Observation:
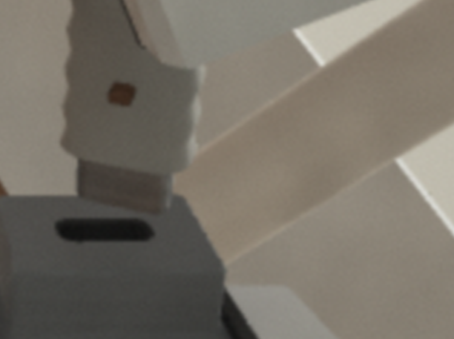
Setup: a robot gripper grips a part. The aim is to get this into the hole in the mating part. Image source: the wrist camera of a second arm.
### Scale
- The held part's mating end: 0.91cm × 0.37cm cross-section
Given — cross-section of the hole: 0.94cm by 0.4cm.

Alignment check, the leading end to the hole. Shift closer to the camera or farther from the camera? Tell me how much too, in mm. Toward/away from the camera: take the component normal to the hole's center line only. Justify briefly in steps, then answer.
Leading end at (122, 197), hole at (104, 229)
Gap along the axis ≈ 6.9 mm
Pushed straight in, it lands at (117, 258)
Its miss has a component of 27.0 px closer to the camera
Scale that way ≈ 4.94 px/mm
Offset = 27.0 / 4.94 = 5.5 mm
Answer: Farther, 5.5 mm

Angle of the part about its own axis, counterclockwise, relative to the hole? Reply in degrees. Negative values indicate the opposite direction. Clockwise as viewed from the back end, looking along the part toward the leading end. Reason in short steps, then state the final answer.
Across its leading end, its midline runs from (79, 188) to (167, 207)
Matched to the hole, that would run from (78, 199) to (166, 196)
So it's rolled about 25° clockwise
Answer: -25

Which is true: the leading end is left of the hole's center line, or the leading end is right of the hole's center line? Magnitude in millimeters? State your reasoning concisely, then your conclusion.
Leading end at (122, 197), hole at (104, 229)
Gap along the axis ≈ 6.9 mm
Pushed straight in, it lands at (117, 258)
Its miss has a component of 15.6 px right
Scale that way ≈ 10.06 px/mm
Offset = 15.6 / 10.06 = 1.6 mm
Answer: Right, 1.6 mm
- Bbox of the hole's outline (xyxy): [58, 219, 150, 239]
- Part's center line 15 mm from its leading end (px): (134, 62)
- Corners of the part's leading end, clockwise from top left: (83, 179), (170, 197), (163, 217), (74, 198)
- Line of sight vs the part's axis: 56°
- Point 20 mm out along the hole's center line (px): (119, 52)
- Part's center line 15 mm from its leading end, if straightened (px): (135, 55)
